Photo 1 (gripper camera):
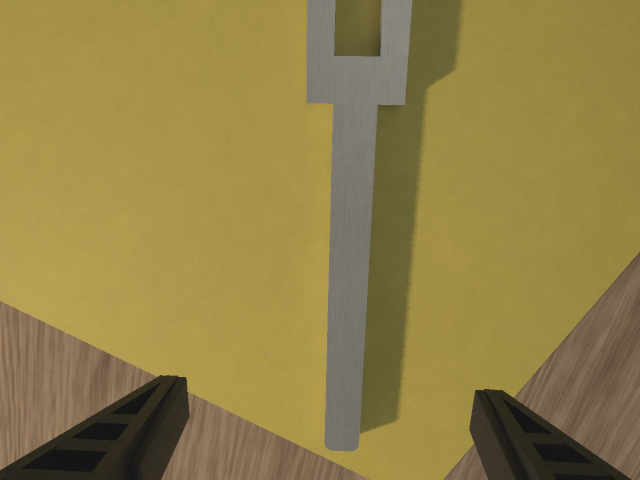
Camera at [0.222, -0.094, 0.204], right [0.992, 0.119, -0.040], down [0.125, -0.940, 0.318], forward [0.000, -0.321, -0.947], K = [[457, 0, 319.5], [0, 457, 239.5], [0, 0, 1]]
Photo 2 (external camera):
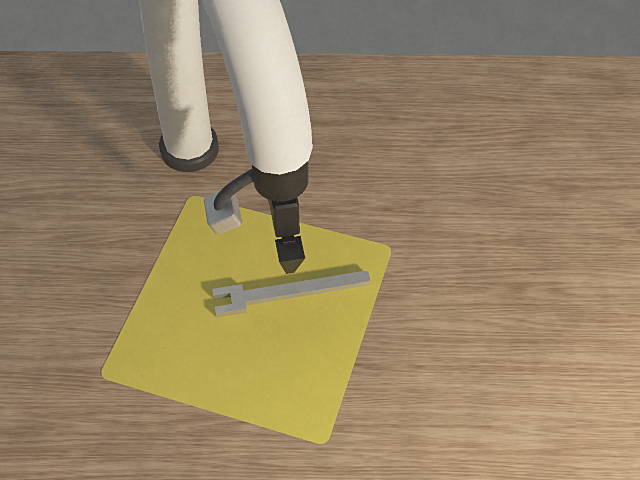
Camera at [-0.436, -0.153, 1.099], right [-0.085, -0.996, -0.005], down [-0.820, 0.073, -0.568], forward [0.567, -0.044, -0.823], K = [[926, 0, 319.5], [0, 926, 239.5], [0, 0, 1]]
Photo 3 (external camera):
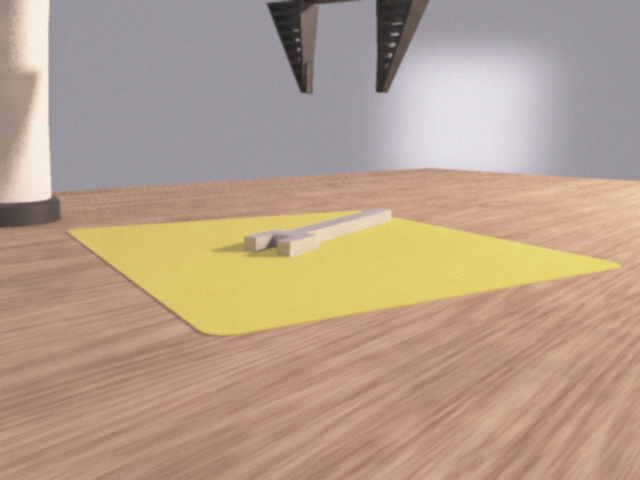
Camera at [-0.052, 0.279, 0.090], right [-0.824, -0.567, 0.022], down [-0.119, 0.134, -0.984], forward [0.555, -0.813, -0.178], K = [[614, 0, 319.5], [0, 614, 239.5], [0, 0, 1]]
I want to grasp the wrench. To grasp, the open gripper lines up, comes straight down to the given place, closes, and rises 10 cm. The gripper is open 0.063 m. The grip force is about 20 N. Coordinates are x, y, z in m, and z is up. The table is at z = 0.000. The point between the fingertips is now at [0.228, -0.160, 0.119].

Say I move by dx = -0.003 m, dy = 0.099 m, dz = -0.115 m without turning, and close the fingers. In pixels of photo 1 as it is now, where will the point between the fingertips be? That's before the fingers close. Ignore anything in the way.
[359, 0]

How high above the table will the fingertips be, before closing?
0.004 m

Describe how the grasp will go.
It swings in the fingers, since they grip too far from its center of mass.
